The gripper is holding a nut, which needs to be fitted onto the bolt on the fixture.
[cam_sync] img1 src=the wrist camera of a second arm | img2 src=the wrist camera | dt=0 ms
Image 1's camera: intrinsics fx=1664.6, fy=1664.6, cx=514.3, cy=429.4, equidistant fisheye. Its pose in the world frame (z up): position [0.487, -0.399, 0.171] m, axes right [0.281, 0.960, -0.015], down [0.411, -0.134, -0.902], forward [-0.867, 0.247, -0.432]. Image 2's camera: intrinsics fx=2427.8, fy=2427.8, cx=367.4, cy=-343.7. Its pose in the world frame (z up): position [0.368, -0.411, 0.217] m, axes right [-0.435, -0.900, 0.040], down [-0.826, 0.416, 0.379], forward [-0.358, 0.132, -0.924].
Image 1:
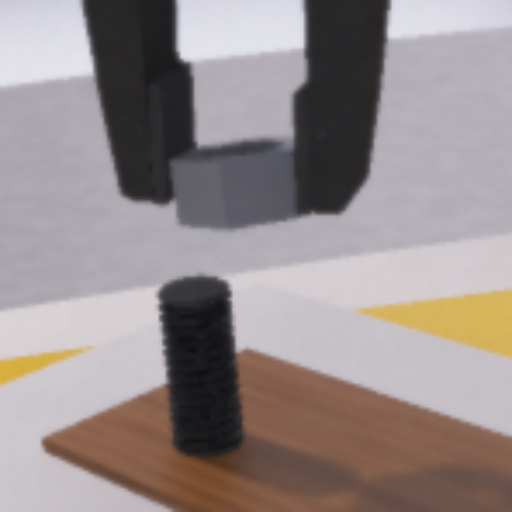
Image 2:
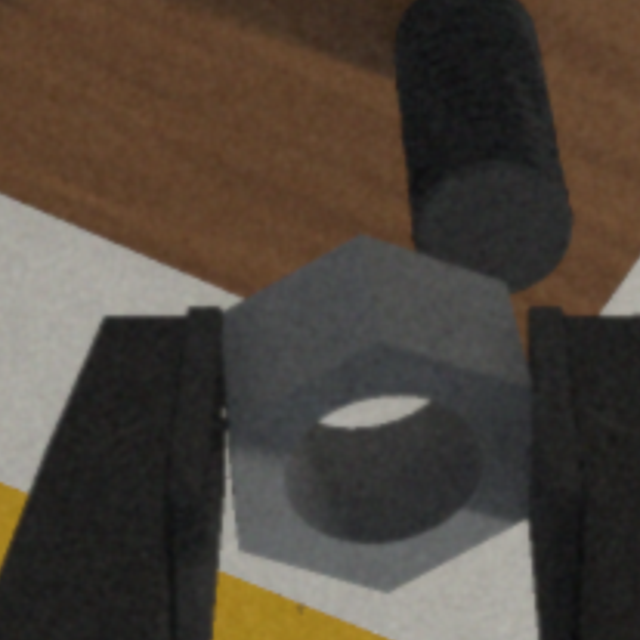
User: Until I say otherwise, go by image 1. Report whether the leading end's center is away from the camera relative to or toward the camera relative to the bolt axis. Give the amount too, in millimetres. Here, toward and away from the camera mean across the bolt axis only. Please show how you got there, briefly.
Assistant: Image 1: leading end at [249, 214], bolt at [193, 287]
Image 2: leading end at [364, 357], bolt at [493, 233]
Let g be the gap along the axis, d the offset away from image 1's camera, and s the offset to the right in image 1
s ≈ 7.9 mm
In image 1 it looks 8.6 mm out along the axis: 0.94 g + 0.34 d - 0.01 s = 8.6
In image 2 it looks 5.7 mm out along the axis: 0.59 g + 0.79 d + 0.17 s = 5.7
Solving: g = 9.9 mm, d = -1.9 mm
So: toward, 1.9 mm
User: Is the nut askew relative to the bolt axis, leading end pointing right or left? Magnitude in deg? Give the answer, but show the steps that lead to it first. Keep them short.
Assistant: Leading end at [249, 214]
10 mm back along its center line: [240, 137]
If it were straight, that would be at [244, 138]
The difference has a component of 3.8 px left
At about 7.99 px/mm, that's 3.8 / 7.99 = 0.5 mm
Its back end leans asin(0.5 / 10) = 3° that way, so its leading end points right
So: right, 3 deg
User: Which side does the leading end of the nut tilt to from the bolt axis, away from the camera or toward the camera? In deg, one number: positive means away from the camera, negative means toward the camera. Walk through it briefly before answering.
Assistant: Leading end at [249, 214]
10 mm back along its center line: [240, 137]
If it were straight, that would be at [244, 138]
The difference has a component of 2.5 px away from the camera
At about 2.08 px/mm, that's 2.5 / 2.08 = 1.2 mm
Its back end leans asin(1.2 / 10) = 7° that way, so its leading end points toward the camera
So: -7
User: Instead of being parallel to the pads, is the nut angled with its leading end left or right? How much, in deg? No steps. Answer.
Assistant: right, 7 deg
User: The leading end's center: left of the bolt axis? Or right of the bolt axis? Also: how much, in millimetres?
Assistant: right, 7.9 mm
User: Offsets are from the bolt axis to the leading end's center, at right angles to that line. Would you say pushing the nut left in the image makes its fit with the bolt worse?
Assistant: No
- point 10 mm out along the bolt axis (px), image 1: [187, 214]
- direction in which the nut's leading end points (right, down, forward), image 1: [0.08, 0.94, 0.33]
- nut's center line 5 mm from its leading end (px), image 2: [376, 422]
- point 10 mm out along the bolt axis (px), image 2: [508, 340]
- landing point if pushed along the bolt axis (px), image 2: [358, 250]
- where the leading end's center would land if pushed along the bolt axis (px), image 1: [255, 287]
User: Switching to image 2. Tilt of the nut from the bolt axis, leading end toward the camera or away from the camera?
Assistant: toward
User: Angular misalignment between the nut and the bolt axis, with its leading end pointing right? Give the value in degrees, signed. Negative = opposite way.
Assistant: -4
